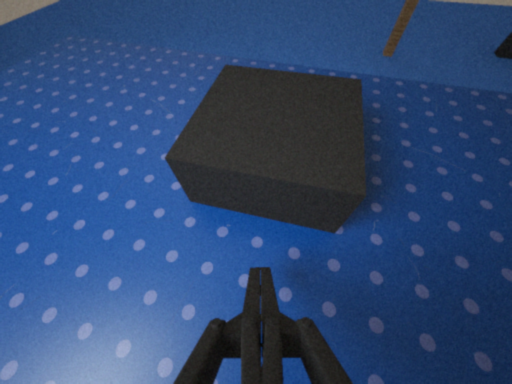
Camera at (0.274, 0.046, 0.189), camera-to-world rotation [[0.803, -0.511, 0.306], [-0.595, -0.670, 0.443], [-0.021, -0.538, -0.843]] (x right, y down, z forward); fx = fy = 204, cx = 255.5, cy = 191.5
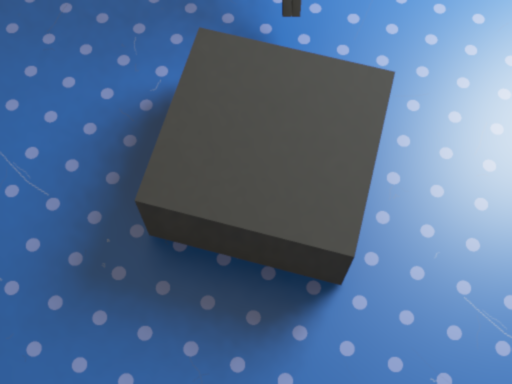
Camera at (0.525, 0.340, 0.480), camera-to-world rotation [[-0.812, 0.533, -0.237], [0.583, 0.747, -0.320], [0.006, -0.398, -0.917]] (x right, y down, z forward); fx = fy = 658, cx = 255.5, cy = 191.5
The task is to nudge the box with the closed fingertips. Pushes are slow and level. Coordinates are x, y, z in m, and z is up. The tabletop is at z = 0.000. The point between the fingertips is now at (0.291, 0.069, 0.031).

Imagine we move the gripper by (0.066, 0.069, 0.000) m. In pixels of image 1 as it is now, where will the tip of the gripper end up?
(271, 172)

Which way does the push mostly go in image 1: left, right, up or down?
up

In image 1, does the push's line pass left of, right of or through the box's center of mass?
Through it

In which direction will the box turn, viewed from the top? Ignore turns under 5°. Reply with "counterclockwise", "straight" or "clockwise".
straight

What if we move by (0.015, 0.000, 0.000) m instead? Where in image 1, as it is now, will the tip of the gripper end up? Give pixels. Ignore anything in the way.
(275, 262)

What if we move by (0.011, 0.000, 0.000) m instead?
(272, 265)

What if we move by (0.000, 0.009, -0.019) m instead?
(253, 269)

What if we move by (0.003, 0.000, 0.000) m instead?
(263, 271)

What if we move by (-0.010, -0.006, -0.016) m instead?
(254, 293)

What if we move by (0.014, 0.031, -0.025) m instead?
(252, 241)
